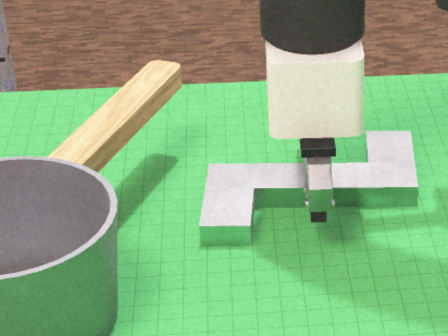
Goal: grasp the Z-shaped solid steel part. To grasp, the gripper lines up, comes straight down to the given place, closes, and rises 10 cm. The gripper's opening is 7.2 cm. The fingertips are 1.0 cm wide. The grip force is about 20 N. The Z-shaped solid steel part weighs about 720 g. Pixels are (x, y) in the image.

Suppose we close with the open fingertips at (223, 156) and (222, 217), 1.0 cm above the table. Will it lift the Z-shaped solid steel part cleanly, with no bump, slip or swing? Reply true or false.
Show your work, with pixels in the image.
Way in: a finger hits the Z-shaped solid steel part at (229, 210).
Answer: false
